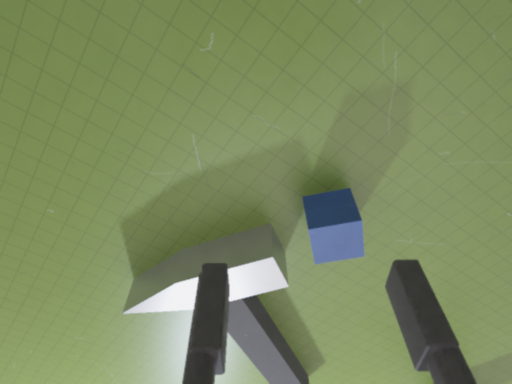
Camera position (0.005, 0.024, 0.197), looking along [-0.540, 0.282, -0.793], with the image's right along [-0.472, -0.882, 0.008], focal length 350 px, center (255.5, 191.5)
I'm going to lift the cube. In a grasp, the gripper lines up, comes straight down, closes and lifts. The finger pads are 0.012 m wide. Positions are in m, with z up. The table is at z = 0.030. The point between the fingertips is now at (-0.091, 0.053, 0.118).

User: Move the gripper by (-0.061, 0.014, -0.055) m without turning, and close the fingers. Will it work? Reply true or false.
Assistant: false

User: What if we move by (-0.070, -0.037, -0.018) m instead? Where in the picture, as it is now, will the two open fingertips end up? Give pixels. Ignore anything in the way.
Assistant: (374, 306) and (493, 303)

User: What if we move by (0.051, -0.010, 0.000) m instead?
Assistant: (163, 155) and (375, 150)

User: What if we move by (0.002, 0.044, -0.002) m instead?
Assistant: (130, 304) and (274, 301)

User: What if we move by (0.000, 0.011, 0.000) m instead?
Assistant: (203, 285) and (358, 282)
